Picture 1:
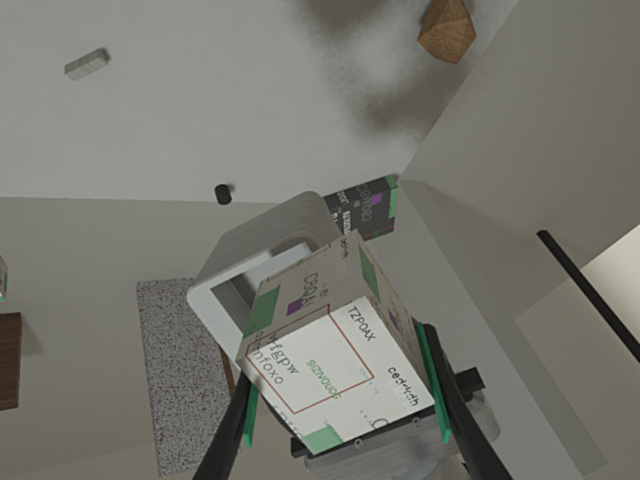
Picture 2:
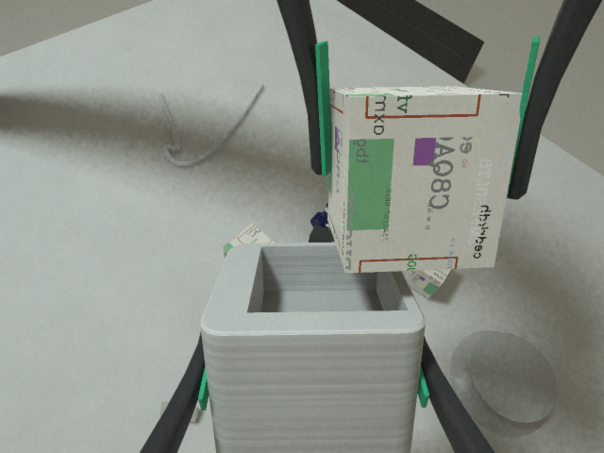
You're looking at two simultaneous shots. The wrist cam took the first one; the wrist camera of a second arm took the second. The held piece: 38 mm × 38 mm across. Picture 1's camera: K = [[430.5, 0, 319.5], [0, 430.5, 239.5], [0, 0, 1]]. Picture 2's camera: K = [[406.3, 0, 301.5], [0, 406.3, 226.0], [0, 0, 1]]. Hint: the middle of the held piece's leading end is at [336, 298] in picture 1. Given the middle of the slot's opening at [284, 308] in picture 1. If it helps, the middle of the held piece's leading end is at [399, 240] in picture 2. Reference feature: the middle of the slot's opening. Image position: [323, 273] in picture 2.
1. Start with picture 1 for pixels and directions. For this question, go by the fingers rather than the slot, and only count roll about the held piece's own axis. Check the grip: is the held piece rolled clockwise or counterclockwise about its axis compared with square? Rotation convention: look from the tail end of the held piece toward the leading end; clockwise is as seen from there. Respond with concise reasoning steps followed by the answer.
Across its leading end, its midline runs from [290, 321] to [384, 273]
Square in the fingers, that would run from [281, 299] to [390, 296]
So it's rolled about 29° counterclockwise
Final answer: counterclockwise
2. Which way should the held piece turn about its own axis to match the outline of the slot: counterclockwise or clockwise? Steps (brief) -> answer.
Across its leading end, its midline runs from [290, 321] to [384, 273]
Matched to the slot, that would run from [288, 319] to [385, 275]
So it's rolled about 3° counterclockwise
Final answer: clockwise
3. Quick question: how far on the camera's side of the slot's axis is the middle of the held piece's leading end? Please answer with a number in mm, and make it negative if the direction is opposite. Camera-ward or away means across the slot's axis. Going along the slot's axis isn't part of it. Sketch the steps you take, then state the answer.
Picture 1: leading end at [336, 298], slot at [284, 308]
Picture 2: leading end at [399, 240], slot at [323, 273]
Let g be the gap along the axis, d the offset away from picture 1's camera, and s the offset to the right in picture 1
s ≈ 18.3 mm
In picture 1 it looks -6.7 mm out along the axis: 0.54 g + 0.83 d - 0.08 s = -6.7
In picture 2 it looks 9.9 mm out along the axis: 0.88 g - 0.4 d - 0.24 s = 9.9
Solving: g = 10.3 mm, d = -13.0 mm
Final answer: +13.0
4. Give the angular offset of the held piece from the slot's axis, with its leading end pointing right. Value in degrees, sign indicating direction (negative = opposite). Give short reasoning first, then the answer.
Leading end at [336, 298]
30 mm back along its center line: [336, 353]
If it were straight, that would be at [336, 353]
The difference has a component of 0.0 px right
At about 3.52 px/mm, that's 0.0 / 3.52 = 0.0 mm
Its tail end leans asin(0.0 / 30) = 0° that way
Final answer: 0
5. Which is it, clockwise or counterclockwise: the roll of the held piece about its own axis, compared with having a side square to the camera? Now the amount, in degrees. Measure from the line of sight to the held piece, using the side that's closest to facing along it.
30 degrees counterclockwise
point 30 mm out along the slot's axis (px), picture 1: [274, 359]
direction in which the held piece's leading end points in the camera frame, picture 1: [0.03, -0.40, 0.92]
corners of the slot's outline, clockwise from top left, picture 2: [261, 246], [379, 244], [408, 310], [246, 312]
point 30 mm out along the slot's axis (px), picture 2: [323, 177]
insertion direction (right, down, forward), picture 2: [0.01, 0.93, 0.36]
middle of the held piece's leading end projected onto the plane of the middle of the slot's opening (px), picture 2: [396, 271]
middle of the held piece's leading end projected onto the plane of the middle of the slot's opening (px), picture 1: [335, 283]
